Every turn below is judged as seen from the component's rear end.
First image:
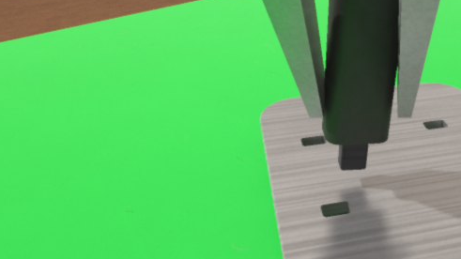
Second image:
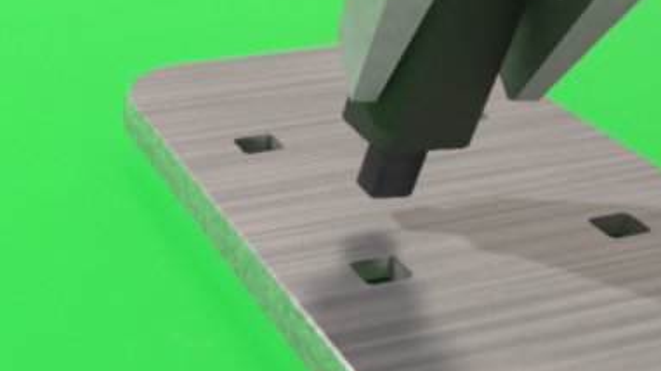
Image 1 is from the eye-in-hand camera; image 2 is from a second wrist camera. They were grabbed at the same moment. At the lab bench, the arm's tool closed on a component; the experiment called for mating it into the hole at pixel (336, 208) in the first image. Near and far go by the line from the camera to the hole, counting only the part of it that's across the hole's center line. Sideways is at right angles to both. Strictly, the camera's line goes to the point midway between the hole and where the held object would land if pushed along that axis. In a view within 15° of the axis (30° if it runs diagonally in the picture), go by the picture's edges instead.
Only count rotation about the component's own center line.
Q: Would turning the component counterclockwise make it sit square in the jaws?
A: no
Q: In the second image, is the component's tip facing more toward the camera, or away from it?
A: away
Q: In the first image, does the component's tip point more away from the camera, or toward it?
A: away
